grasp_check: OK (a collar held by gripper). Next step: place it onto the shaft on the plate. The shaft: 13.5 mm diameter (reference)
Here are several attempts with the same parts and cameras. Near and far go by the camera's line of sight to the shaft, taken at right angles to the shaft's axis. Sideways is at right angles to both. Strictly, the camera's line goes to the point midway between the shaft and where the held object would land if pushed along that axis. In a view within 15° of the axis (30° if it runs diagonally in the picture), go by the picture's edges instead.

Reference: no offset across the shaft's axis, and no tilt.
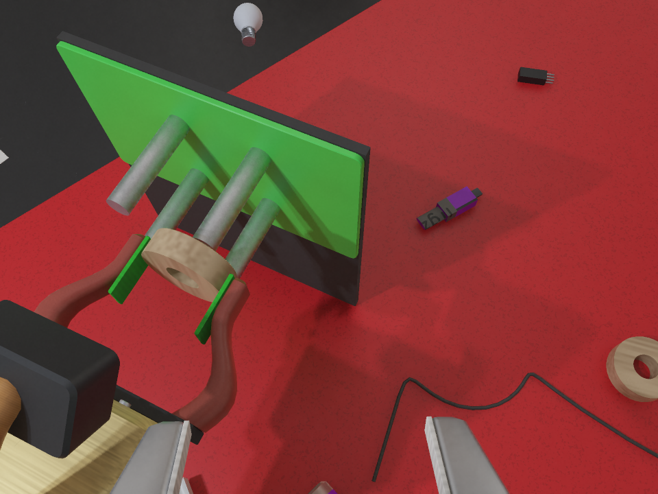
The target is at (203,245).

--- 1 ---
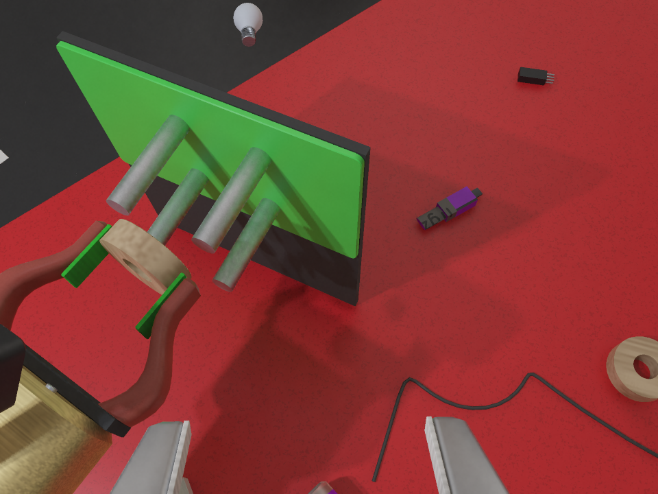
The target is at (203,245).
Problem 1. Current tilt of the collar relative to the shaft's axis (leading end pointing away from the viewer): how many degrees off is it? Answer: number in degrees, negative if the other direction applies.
-3.9
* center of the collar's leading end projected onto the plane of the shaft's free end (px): (168,230)
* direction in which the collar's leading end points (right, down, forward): [0.56, -0.75, 0.35]
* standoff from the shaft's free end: 12.2 mm

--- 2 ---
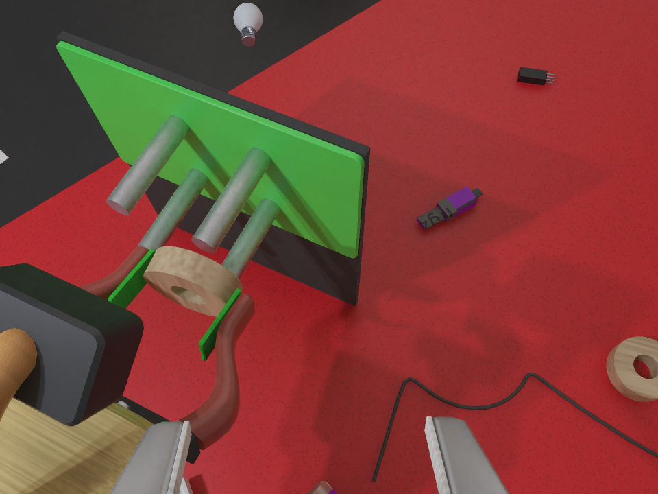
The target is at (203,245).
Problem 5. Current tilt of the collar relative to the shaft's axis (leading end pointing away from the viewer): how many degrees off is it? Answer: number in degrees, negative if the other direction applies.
3.2
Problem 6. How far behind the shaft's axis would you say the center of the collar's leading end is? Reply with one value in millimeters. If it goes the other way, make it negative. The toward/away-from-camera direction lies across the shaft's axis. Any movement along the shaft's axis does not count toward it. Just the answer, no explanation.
-4.2
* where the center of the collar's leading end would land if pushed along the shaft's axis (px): (213,249)
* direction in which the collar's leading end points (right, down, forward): [0.33, -0.85, 0.42]
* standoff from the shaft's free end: 13.0 mm

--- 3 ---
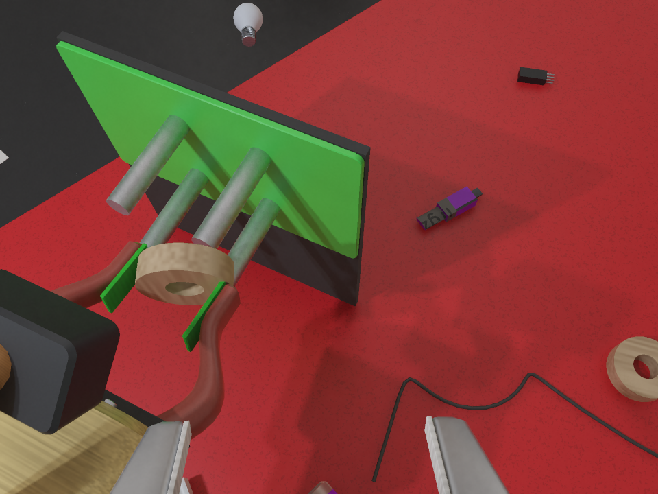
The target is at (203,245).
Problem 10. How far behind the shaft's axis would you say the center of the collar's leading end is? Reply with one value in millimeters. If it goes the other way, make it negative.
-4.3
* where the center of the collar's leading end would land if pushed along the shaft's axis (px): (200,241)
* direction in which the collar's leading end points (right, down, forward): [-0.02, -0.91, 0.42]
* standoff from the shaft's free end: 12.9 mm

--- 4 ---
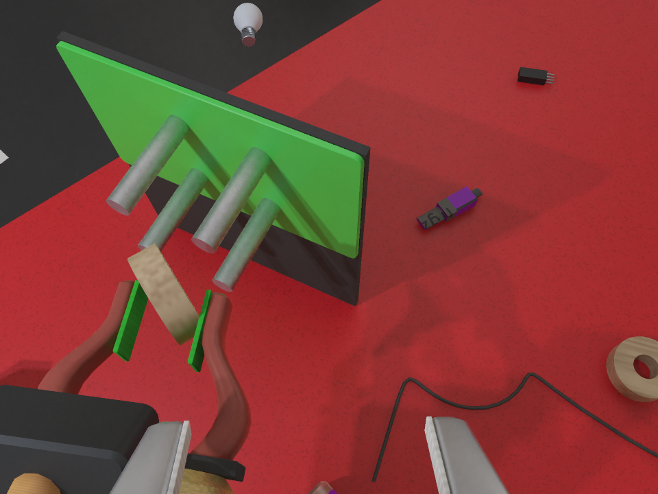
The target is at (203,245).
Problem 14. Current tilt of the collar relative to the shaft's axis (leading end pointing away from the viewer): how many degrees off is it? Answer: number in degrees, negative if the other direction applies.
-13.1
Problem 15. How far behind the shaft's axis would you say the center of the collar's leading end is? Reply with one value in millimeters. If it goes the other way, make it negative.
-19.2
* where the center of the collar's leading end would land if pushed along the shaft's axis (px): (212,237)
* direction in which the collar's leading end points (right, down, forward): [0.83, -0.50, 0.23]
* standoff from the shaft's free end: 27.7 mm

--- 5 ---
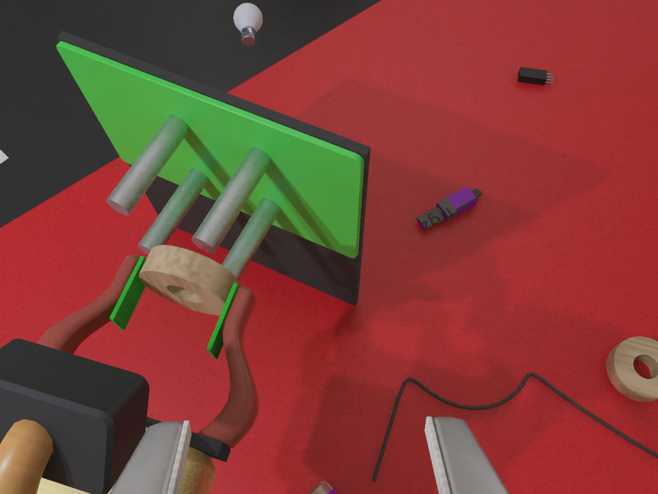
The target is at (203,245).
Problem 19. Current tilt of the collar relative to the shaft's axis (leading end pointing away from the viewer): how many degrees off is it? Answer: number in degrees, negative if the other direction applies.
3.5
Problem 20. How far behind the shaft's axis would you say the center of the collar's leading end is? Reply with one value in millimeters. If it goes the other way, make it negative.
-6.4
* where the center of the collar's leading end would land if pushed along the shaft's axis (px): (210,245)
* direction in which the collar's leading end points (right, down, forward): [0.30, -0.86, 0.41]
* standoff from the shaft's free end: 14.0 mm

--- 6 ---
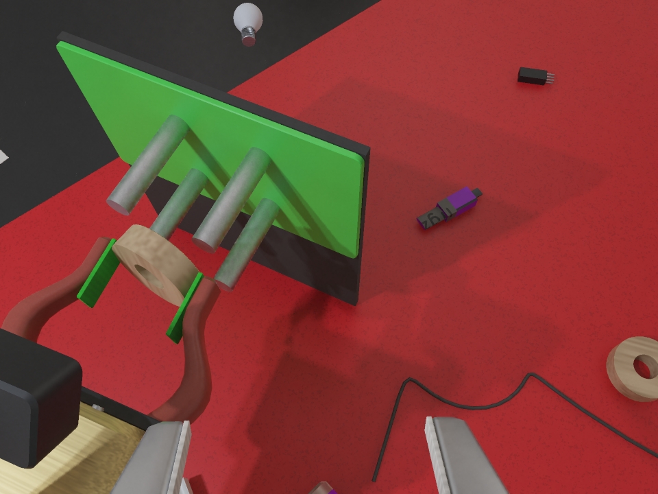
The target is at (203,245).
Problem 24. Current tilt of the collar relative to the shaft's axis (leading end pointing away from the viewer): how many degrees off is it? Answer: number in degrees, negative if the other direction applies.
0.9
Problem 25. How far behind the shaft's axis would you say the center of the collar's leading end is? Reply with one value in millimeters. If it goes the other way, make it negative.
5.8
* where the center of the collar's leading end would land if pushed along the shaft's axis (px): (181,236)
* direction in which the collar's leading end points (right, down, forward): [0.54, -0.73, 0.42]
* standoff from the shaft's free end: 12.7 mm

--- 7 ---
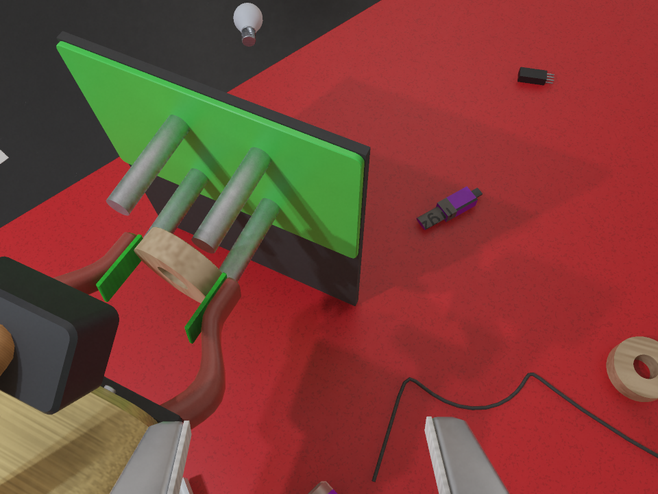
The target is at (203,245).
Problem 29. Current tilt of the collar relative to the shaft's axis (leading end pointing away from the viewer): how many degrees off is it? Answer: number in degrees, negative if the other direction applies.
-4.6
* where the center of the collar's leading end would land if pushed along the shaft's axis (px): (198,242)
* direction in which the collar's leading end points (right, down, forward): [0.54, -0.78, 0.33]
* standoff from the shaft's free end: 8.2 mm
